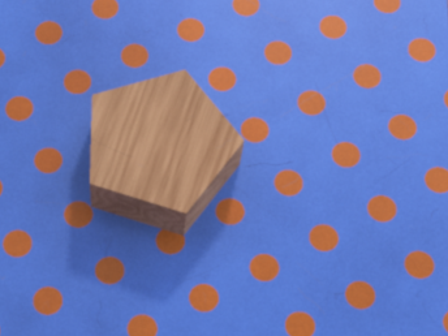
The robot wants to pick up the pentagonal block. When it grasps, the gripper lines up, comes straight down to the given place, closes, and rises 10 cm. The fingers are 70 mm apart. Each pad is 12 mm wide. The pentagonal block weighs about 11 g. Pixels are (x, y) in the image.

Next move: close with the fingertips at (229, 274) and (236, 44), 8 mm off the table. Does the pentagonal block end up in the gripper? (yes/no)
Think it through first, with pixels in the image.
Way in: clear.
The fingers overlap it by 7 mm from their tips.
They meet a corner or a slope.
That's too steep for friction to hold.
Answer: no
